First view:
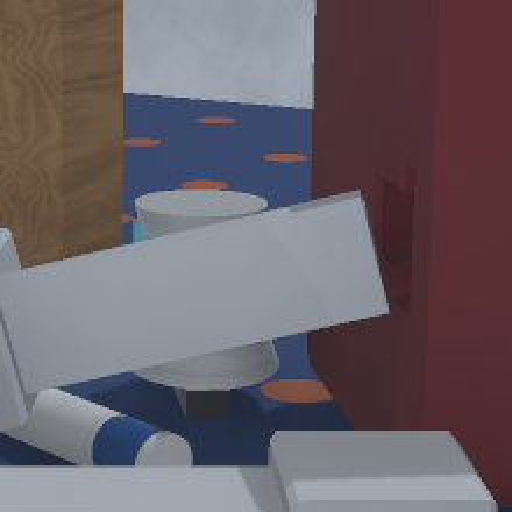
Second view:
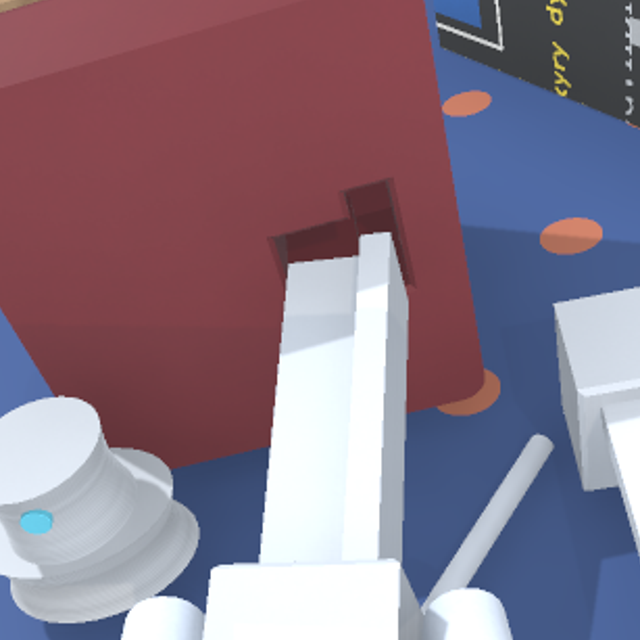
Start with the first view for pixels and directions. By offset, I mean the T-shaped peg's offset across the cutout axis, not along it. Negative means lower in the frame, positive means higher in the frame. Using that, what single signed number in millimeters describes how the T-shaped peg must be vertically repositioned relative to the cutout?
+2 mm

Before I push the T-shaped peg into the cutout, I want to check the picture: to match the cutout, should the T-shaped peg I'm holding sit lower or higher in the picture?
higher

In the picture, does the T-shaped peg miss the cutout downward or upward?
It misses downward in the picture.

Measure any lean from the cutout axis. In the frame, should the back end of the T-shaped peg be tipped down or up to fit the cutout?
up

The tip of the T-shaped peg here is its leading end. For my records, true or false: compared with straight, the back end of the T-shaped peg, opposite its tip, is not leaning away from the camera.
False
